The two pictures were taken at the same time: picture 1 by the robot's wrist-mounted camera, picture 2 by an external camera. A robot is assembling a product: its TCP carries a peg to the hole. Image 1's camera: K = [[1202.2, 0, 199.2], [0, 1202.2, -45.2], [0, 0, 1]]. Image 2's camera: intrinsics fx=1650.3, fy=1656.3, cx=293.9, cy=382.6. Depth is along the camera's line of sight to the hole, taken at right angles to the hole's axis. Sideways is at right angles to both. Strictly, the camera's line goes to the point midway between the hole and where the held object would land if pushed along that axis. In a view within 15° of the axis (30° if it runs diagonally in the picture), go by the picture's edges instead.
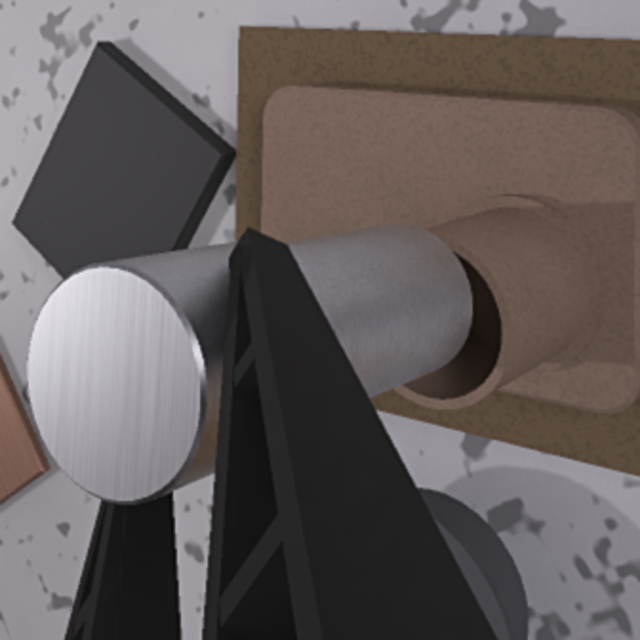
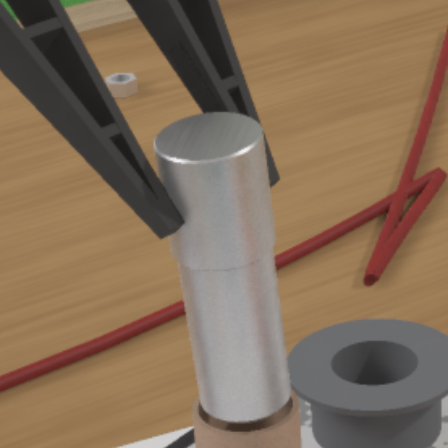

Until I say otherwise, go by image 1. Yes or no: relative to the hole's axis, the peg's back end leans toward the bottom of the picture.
No
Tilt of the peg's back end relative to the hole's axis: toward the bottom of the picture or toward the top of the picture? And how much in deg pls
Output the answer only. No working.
Up, 2°
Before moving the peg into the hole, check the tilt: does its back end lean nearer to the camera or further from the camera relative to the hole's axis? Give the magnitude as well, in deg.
Nearer, 4°
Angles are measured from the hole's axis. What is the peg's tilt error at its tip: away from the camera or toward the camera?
The tip is off by 4° away from the camera.
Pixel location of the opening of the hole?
(430, 320)
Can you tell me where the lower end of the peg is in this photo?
(408, 296)
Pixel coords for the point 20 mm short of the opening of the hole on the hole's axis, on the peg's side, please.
(367, 348)
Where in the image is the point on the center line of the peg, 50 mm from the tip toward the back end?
(231, 347)
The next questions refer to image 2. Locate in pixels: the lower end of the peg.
(246, 401)
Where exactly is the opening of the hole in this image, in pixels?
(245, 405)
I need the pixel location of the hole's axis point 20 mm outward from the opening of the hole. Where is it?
(239, 337)
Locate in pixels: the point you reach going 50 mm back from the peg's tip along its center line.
(221, 226)
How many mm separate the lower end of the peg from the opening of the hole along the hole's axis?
4.2 mm
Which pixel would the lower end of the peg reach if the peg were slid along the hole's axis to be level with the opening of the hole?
(247, 415)
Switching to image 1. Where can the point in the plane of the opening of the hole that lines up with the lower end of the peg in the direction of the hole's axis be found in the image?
(421, 291)
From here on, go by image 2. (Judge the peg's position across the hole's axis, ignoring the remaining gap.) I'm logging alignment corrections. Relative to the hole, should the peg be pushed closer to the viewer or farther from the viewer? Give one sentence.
It should be pushed farther from the viewer.
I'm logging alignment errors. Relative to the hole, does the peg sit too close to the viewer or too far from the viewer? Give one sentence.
It sits too close to the viewer.
